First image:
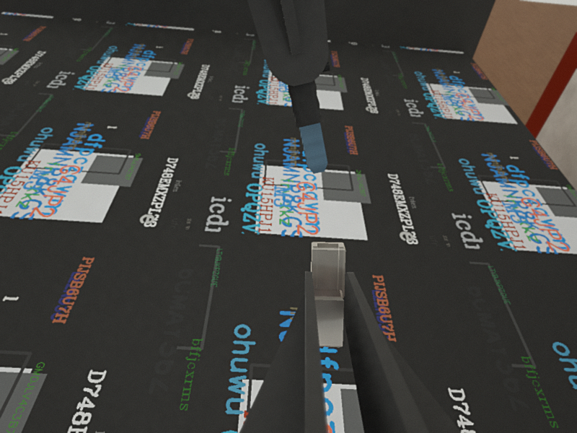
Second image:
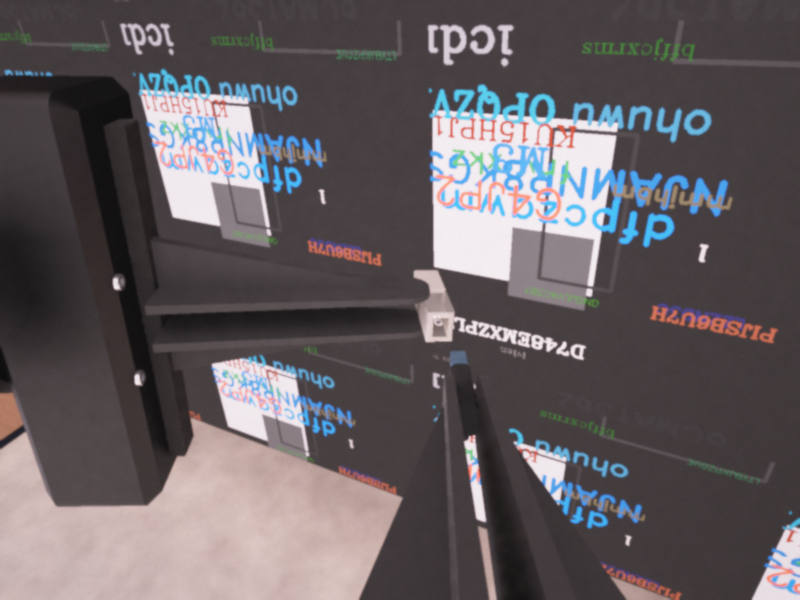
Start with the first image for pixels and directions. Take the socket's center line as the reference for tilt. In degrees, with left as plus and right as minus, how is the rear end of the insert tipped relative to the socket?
+11.8°

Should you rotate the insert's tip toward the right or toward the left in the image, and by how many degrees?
Toward the left, 11.8°

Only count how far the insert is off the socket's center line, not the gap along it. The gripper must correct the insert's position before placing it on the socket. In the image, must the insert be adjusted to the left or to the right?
To the right

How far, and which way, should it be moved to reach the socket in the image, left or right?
4 mm right

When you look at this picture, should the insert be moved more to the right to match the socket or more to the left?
right

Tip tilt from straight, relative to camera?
10.1° away from the camera.

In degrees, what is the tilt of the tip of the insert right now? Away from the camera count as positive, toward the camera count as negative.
+10.1°
